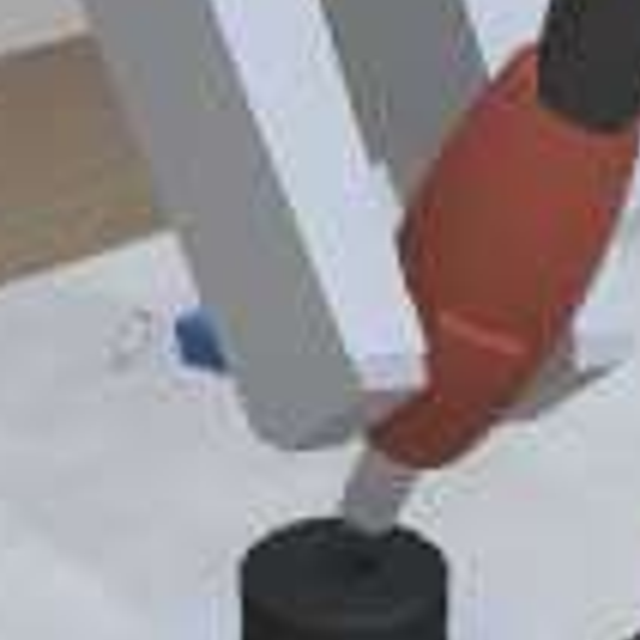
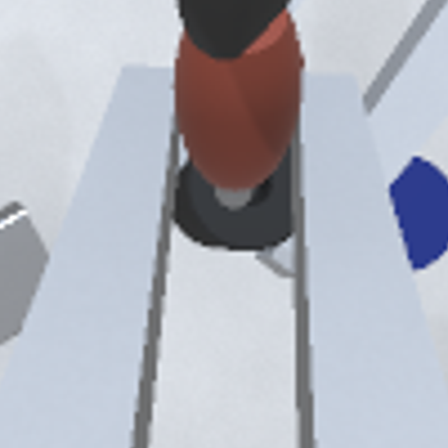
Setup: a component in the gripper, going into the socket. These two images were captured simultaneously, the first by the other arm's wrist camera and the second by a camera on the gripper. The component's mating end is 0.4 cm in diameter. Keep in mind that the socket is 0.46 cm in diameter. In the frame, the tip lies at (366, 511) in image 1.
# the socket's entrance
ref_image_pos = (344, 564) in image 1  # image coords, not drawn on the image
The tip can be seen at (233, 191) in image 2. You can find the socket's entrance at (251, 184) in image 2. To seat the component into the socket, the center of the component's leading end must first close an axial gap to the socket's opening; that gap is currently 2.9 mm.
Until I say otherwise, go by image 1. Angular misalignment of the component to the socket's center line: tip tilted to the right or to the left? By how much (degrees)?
Left, 19°
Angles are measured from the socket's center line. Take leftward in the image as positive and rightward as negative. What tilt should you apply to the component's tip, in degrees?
-19°
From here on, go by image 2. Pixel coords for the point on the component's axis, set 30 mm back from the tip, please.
(240, 35)
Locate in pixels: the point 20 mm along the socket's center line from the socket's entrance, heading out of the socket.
(288, 174)
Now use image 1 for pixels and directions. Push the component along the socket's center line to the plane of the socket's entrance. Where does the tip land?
(365, 548)
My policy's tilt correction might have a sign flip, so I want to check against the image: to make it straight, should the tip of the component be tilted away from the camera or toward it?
The tip should be tilted toward the camera.
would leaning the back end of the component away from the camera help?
yes
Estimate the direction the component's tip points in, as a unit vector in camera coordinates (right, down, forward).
[-0.33, 0.68, 0.65]
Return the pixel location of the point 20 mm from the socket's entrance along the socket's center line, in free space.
(345, 279)
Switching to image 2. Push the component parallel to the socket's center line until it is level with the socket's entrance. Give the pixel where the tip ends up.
(229, 192)
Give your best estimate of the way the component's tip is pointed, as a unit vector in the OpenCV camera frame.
[-0.01, 0.58, 0.82]
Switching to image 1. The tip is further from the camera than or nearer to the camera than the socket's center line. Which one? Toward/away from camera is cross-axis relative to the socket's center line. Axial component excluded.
Further
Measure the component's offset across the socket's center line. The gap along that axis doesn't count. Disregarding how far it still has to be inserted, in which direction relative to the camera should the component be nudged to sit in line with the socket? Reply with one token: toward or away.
toward
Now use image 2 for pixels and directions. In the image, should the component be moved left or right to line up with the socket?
Right
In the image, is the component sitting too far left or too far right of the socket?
Left
